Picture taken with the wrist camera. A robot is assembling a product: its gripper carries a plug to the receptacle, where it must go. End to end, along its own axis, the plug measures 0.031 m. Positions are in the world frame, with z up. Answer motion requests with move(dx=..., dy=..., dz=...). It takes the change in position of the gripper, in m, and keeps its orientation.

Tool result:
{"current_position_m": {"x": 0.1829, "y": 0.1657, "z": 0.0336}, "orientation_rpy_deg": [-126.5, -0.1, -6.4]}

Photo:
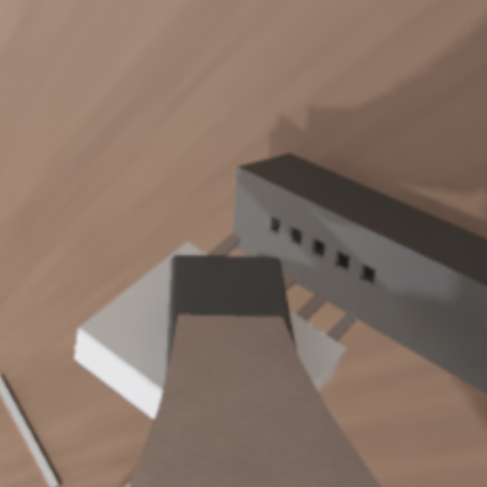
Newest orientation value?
[-126.5, -0.1, -6.4]

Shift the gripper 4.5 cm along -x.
move(dx=-0.0450, dy=0.0000, dz=0.0000)
